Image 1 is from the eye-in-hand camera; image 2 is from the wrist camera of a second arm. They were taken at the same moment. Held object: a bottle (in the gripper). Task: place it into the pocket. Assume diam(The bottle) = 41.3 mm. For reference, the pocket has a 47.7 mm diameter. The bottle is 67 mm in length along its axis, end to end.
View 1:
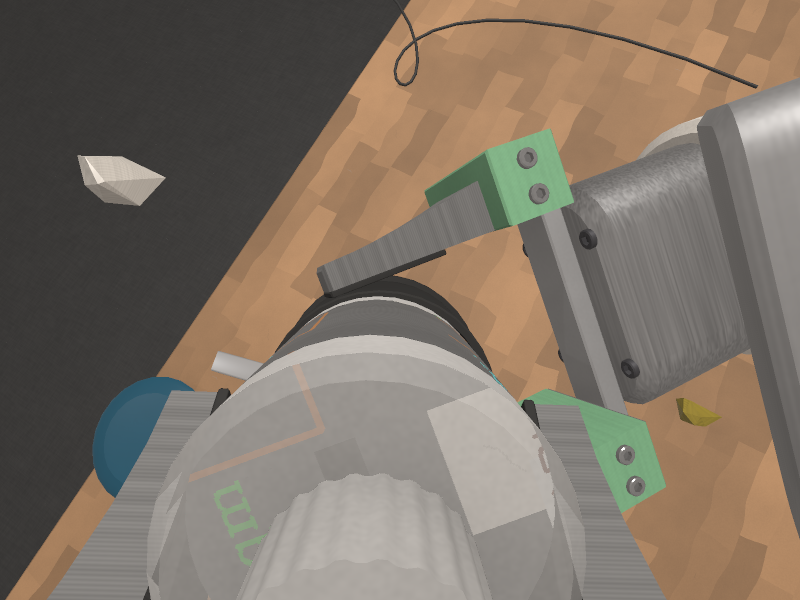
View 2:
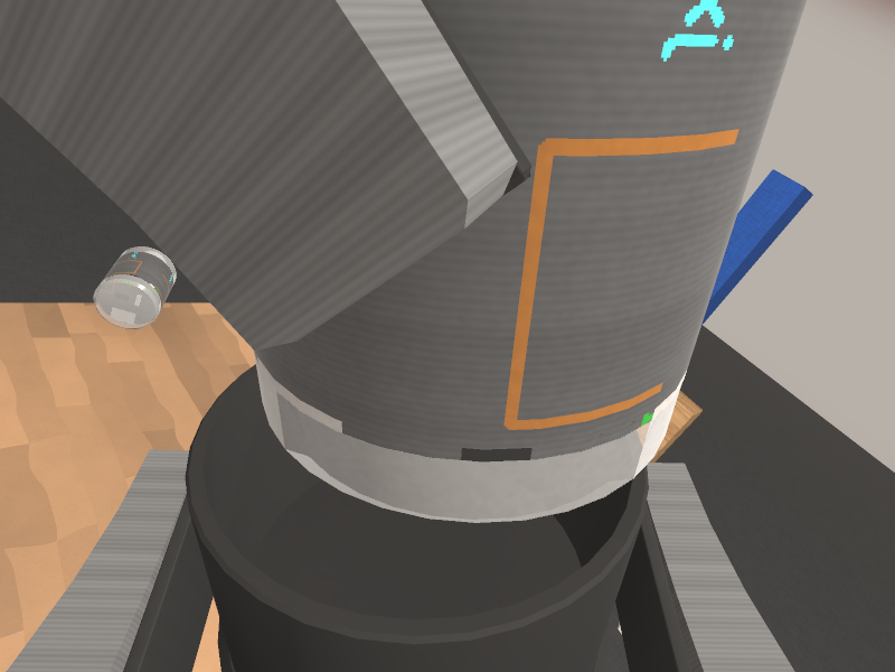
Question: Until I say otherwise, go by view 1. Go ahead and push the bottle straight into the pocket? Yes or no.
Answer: No. Move the bottle 4.5 mm further from the camera. Then guide it straight in.
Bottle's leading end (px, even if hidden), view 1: [378, 398]
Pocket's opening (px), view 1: [380, 408]
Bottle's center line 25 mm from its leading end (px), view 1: [375, 448]
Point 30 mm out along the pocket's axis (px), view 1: [377, 470]
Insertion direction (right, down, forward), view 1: [-0.03, -0.10, 0.99]
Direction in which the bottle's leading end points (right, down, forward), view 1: [-0.03, -0.11, 0.99]
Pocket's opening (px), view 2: [422, 424]
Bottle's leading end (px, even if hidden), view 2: [464, 380]
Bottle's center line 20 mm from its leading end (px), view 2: [476, 198]
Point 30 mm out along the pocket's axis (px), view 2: [430, 163]
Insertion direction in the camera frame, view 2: [-0.05, 0.85, 0.52]
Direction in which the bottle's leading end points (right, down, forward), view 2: [-0.04, 0.85, 0.52]
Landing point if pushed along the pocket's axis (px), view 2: [460, 432]
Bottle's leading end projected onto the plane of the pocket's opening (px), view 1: [378, 387]
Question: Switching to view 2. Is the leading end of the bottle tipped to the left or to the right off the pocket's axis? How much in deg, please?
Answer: 0°
